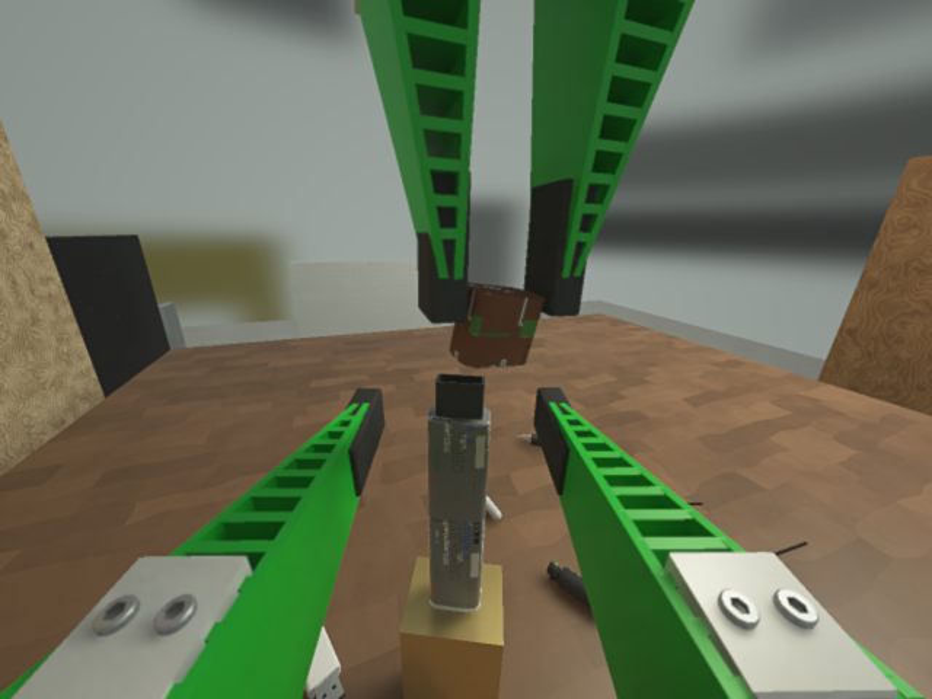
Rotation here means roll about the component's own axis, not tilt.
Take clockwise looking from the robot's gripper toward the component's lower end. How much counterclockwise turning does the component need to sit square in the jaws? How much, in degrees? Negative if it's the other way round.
-13
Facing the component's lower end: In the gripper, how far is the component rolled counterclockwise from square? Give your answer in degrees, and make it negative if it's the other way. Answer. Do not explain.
-13
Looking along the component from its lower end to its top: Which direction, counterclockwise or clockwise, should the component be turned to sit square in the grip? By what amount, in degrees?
counterclockwise, 13 degrees
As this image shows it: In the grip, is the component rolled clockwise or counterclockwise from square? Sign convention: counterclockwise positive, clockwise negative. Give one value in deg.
+13
